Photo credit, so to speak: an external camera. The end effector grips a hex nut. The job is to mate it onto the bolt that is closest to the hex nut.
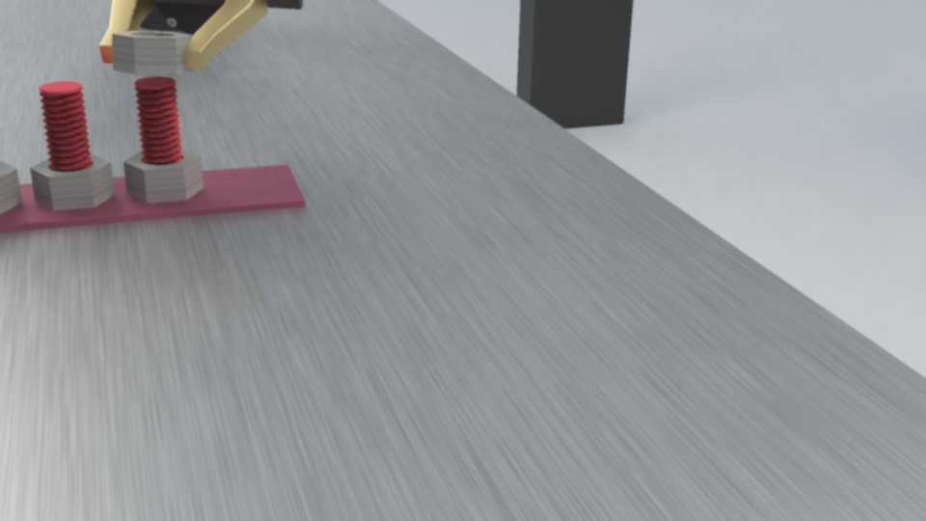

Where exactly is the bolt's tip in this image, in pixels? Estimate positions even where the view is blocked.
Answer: (154, 80)
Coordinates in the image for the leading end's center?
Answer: (153, 70)
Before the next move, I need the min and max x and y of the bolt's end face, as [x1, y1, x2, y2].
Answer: [135, 76, 174, 85]
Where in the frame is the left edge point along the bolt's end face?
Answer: (135, 81)
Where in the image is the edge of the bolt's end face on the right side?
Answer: (174, 80)
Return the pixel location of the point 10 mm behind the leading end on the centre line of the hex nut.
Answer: (153, 49)
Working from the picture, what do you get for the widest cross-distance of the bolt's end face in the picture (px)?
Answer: 39
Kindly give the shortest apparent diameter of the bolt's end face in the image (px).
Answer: 9
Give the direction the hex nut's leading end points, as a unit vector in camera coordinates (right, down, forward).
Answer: [-0.05, 0.96, 0.28]
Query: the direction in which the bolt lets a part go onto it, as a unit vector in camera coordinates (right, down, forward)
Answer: [-0.02, 0.92, 0.40]
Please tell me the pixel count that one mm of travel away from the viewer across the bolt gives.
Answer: 0.5
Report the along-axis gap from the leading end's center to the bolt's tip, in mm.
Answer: 4.9
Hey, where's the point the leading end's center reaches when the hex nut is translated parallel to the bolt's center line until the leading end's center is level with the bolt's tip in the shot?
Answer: (154, 81)
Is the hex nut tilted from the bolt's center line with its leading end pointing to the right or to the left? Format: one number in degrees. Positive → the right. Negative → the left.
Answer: -4
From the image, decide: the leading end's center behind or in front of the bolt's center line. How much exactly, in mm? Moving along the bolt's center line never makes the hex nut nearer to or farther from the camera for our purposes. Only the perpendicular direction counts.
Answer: 0.1 mm in front
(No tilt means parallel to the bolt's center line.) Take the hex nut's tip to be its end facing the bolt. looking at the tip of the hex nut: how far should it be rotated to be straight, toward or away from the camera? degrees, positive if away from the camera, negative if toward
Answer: +6°
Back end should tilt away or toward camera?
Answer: toward
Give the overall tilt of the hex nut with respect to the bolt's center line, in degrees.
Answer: 7
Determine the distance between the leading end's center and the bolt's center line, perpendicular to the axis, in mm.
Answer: 0.1
